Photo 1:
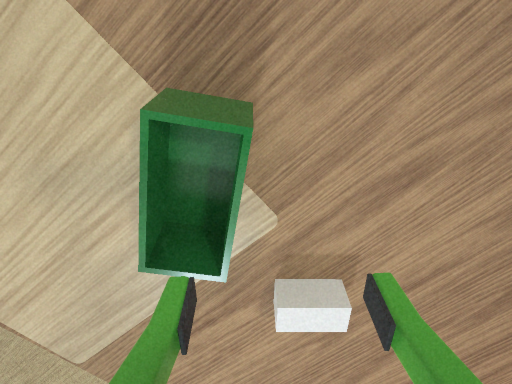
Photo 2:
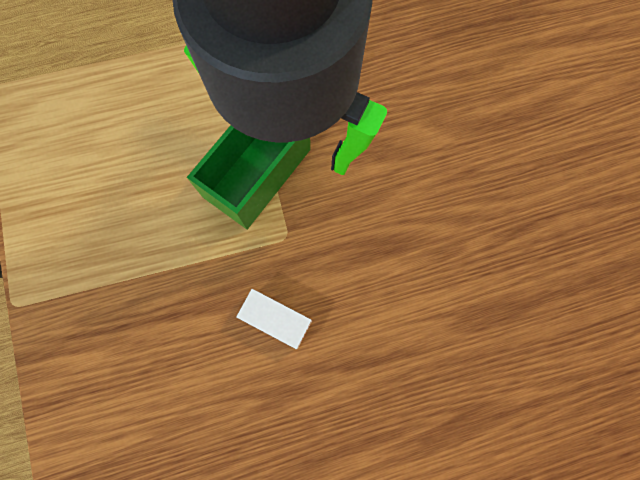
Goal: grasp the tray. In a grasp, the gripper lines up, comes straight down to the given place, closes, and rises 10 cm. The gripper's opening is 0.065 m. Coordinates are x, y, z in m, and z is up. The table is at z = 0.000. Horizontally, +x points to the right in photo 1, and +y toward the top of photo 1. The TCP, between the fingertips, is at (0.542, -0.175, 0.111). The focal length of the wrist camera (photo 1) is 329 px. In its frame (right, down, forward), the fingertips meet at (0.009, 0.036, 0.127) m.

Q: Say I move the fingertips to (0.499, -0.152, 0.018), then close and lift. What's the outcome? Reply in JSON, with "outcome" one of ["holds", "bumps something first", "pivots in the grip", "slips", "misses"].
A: {"outcome": "holds"}
